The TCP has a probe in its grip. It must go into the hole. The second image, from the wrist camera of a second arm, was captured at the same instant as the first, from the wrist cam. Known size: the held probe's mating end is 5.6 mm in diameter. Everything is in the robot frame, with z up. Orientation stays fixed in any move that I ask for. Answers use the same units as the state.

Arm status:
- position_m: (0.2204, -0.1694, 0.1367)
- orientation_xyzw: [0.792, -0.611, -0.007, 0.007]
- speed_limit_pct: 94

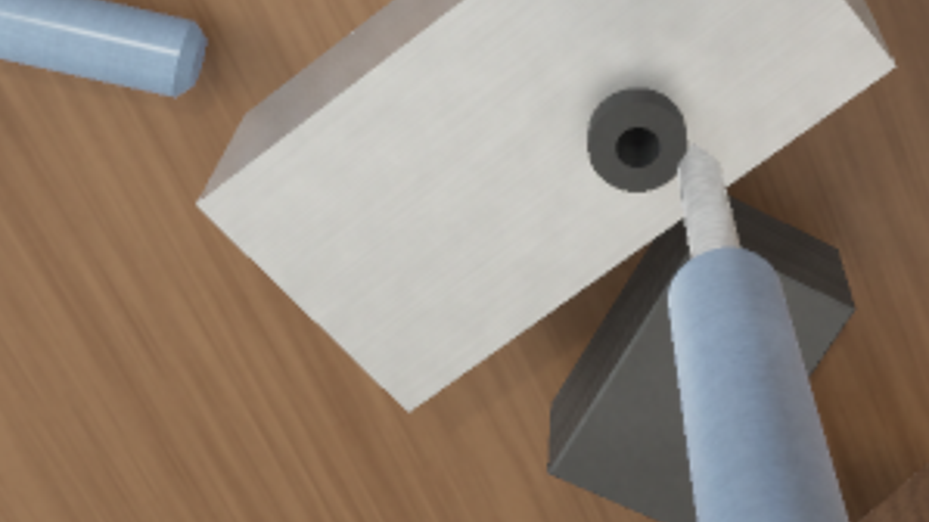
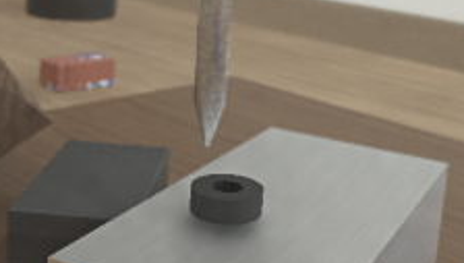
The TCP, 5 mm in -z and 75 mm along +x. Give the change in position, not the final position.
(0.0750, 0.0000, -0.0050)
